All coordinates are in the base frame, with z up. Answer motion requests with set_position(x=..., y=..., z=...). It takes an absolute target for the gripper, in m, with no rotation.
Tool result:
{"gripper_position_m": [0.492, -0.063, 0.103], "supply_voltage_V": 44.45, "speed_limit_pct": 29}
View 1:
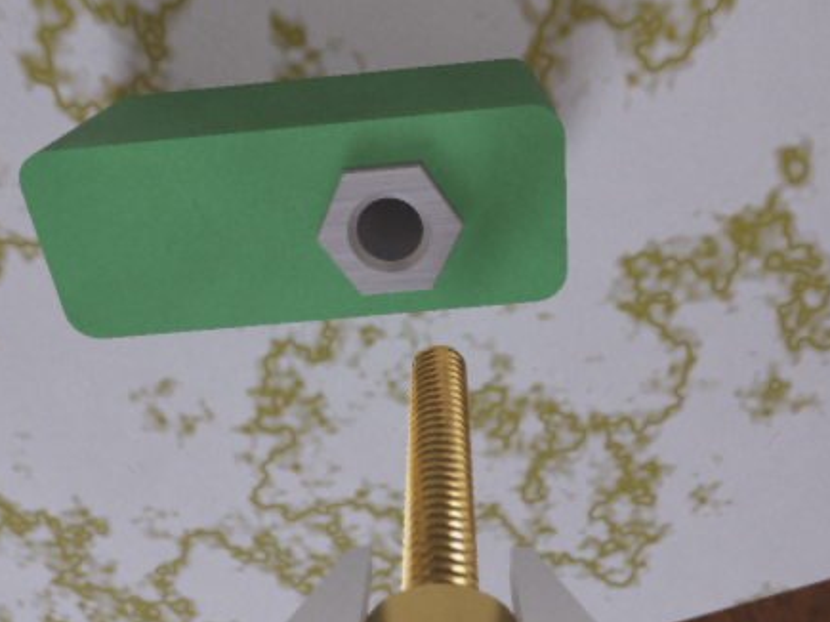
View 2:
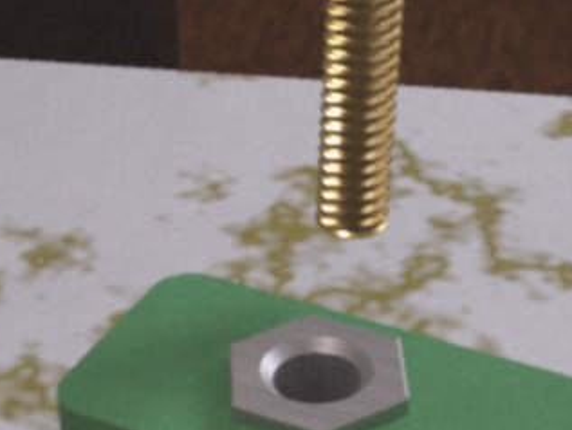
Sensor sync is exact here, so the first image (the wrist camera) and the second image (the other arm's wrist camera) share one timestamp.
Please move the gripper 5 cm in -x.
set_position(x=0.442, y=-0.063, z=0.103)

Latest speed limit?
29%
